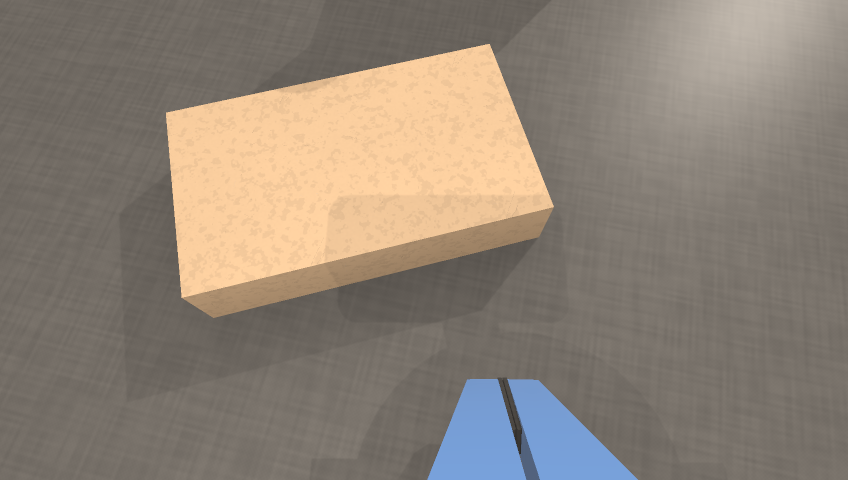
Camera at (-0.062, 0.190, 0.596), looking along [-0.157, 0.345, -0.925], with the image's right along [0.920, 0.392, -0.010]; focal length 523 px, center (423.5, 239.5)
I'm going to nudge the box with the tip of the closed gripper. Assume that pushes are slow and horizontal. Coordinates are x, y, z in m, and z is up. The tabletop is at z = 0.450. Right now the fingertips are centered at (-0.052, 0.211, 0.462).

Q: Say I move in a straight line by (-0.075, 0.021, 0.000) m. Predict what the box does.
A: It slides, and turns clockwise by about 25° (seen from above).
